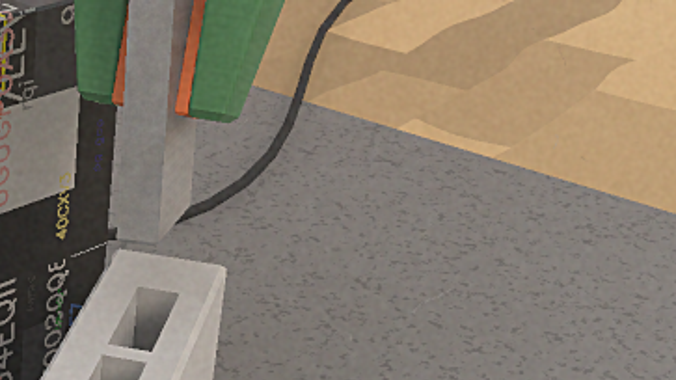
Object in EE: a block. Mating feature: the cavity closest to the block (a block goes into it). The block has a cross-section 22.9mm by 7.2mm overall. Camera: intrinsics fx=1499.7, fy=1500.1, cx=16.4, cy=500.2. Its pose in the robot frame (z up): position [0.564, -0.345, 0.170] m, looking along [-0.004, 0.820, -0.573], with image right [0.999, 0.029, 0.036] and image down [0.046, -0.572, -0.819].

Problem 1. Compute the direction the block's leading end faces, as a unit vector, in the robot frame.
[0.02, -0.12, -0.99]

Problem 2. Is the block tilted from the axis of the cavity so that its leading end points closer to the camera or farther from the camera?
Closer

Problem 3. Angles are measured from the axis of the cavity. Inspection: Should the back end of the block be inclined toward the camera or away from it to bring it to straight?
The back end should be inclined 7° toward the camera.

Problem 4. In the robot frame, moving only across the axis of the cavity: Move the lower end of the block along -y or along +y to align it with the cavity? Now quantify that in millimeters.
-y, 1.4 mm

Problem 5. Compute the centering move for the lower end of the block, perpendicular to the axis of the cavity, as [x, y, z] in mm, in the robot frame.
[-0.2, -1.4, 0.0]

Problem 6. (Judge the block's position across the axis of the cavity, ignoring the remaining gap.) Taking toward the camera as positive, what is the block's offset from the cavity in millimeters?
-1.4 mm

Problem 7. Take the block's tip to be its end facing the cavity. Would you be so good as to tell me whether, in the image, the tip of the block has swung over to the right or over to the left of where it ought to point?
It has swung 2° over to the right.

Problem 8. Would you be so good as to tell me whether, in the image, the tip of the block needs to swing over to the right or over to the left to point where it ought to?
It needs to swing 2° over to the left.

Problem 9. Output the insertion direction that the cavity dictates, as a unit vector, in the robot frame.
[0.00, 0.00, -1.00]
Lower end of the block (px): (154, 226)
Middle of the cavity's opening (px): (144, 318)
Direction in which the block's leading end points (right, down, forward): [-0.02, 0.88, 0.47]
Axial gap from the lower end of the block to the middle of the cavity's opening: 17.3 mm
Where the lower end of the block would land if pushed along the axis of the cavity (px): (145, 314)
